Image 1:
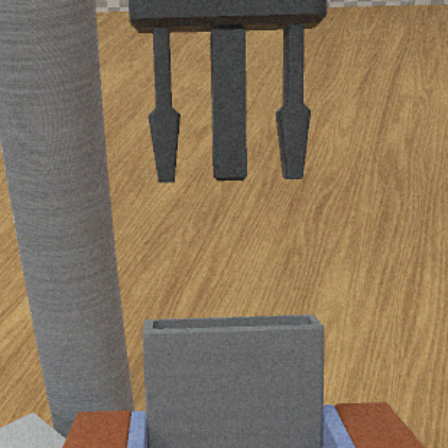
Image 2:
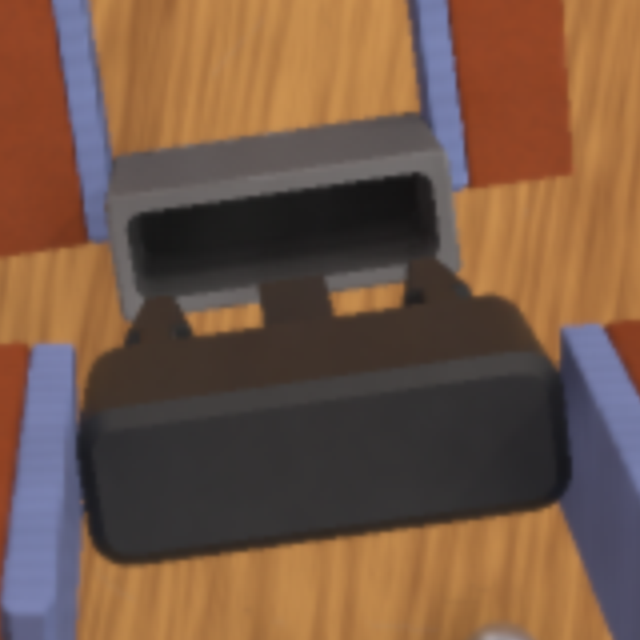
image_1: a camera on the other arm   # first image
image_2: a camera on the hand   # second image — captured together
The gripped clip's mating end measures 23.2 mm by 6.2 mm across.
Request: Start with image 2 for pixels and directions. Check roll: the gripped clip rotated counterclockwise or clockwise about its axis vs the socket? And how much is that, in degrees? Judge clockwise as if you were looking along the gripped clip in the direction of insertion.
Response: 0 deg
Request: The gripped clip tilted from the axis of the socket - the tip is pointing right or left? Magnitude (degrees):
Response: 0 deg
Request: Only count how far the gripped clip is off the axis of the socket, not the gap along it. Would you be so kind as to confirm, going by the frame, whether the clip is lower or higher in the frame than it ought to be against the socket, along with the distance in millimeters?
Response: Lower, 2.3 mm
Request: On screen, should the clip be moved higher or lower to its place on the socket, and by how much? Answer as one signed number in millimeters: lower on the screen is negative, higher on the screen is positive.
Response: +2.3 mm
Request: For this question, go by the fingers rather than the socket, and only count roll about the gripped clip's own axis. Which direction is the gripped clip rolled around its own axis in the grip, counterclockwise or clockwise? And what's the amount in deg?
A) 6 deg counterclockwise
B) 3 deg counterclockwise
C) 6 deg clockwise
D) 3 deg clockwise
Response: A
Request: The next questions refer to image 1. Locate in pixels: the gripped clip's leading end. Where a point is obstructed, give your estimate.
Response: (229, 180)
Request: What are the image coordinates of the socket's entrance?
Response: (231, 322)
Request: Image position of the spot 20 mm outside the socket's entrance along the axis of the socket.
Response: (229, 185)
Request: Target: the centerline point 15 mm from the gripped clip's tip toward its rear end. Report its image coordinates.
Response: (228, 70)
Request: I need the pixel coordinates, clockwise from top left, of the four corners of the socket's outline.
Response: (153, 320), (307, 315), (314, 324), (152, 329)
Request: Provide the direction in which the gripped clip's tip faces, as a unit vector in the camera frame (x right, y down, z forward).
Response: [0.03, 0.95, 0.31]
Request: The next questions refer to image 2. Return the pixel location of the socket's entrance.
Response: (283, 237)
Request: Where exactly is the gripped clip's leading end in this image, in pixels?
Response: (296, 321)
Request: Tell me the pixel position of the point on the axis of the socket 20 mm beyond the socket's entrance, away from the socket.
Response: (293, 287)
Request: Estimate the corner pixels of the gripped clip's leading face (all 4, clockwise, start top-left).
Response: (142, 298), (439, 256), (449, 343), (155, 384)
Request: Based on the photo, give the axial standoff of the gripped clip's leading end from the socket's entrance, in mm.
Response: 20.7
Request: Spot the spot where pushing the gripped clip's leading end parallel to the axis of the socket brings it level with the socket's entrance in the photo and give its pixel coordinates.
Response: (285, 265)
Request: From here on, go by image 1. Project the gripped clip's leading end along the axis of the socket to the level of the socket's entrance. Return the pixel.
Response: (231, 319)
